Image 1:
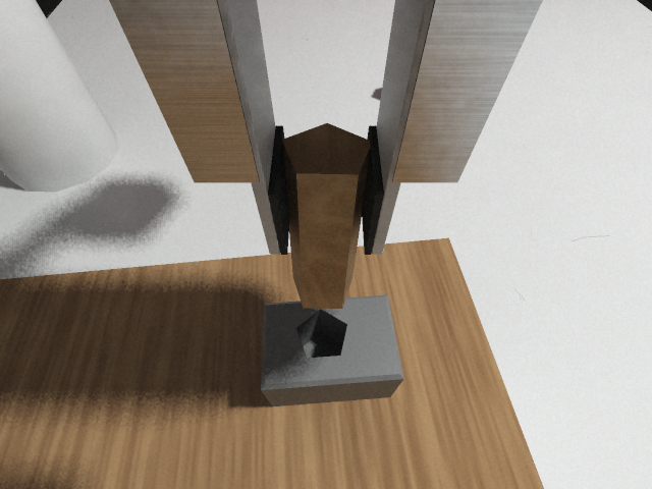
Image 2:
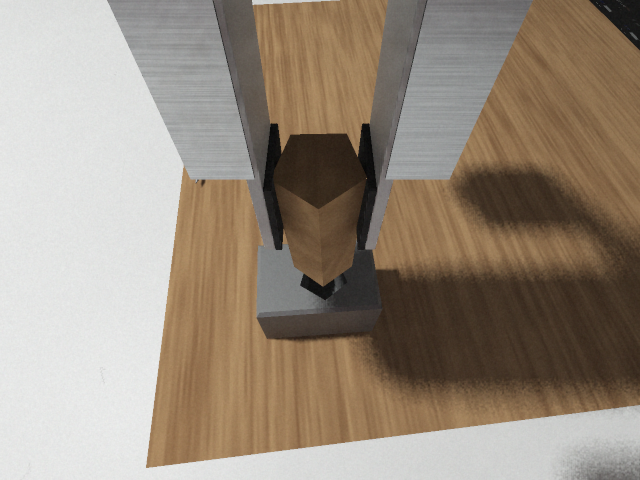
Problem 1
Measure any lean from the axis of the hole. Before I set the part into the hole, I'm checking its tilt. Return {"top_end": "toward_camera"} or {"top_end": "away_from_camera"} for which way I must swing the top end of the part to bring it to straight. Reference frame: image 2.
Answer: {"top_end": "away_from_camera"}
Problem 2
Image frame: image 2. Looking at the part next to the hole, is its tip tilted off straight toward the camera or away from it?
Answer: Its tip is tilted off away from the camera.
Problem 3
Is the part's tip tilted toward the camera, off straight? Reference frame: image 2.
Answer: No.
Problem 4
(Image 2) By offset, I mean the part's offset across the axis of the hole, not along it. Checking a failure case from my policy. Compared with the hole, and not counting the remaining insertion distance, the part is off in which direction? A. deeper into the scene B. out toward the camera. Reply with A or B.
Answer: B
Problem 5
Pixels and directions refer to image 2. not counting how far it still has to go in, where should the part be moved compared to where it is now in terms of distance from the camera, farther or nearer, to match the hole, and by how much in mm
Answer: farther, 6 mm
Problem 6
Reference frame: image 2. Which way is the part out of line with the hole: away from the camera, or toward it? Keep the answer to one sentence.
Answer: It is out of line toward the camera.
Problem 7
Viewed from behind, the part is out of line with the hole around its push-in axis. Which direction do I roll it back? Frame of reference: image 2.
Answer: Counterclockwise
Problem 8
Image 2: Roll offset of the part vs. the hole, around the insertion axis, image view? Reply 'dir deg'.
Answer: cw 4
